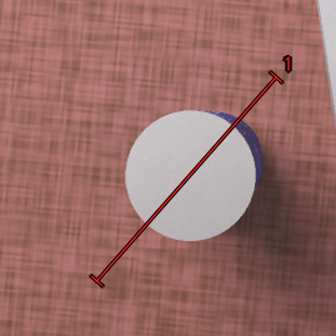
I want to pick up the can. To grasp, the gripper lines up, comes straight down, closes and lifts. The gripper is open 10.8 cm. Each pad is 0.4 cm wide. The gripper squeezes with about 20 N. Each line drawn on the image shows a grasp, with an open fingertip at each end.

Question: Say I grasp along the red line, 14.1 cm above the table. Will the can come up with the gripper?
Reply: No.
